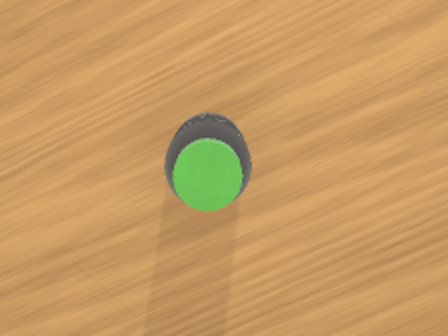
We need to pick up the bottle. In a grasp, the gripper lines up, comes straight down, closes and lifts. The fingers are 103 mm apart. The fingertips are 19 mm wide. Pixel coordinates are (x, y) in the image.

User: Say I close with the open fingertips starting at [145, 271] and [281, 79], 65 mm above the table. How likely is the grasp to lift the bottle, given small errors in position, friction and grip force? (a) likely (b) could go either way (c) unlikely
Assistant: a
